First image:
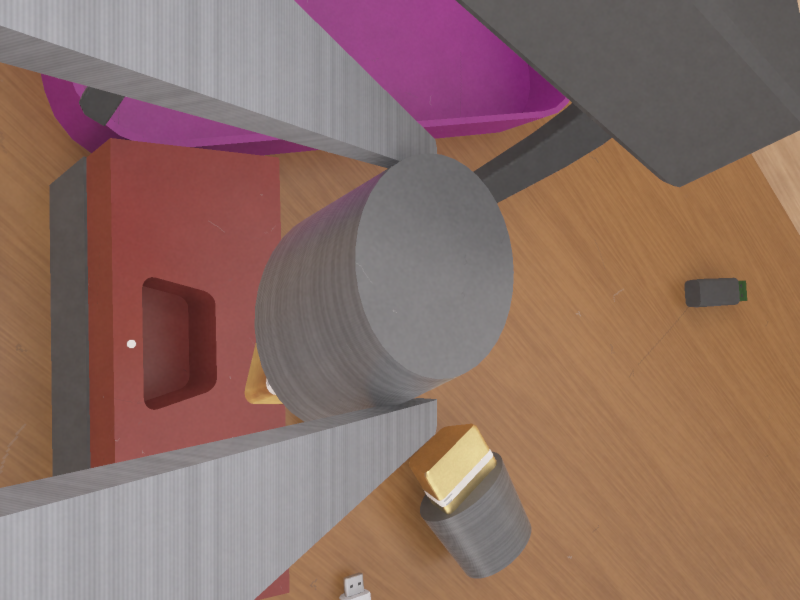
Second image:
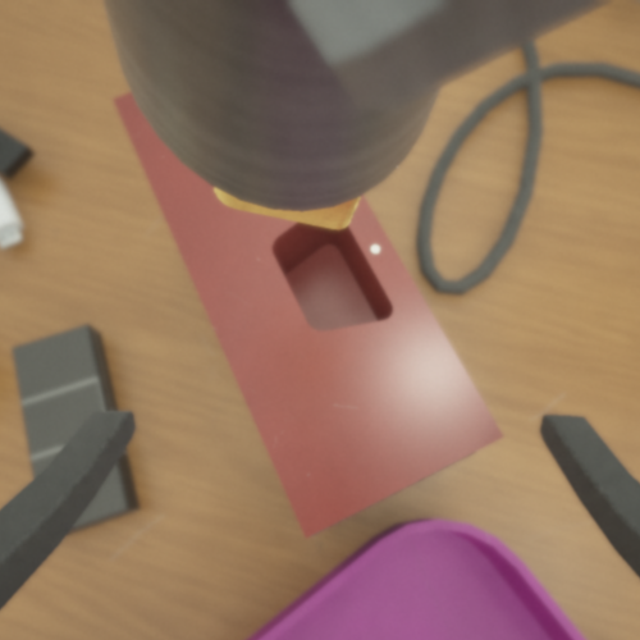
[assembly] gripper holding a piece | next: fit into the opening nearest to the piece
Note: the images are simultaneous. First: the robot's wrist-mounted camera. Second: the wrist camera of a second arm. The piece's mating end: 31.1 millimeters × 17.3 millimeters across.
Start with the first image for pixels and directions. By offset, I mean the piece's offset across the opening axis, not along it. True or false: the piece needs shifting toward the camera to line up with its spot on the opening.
True
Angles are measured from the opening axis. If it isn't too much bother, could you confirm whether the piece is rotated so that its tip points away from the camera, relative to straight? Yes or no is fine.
Yes
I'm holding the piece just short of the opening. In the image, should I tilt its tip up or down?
Up
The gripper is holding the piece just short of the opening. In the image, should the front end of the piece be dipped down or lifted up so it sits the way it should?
up
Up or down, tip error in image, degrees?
Down 12°
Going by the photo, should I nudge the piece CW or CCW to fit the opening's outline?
Nudge it 19° CCW.
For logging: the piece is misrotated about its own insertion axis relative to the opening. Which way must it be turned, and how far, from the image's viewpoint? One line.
counterclockwise 19 degrees
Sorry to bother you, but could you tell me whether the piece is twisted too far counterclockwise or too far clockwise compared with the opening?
Clockwise
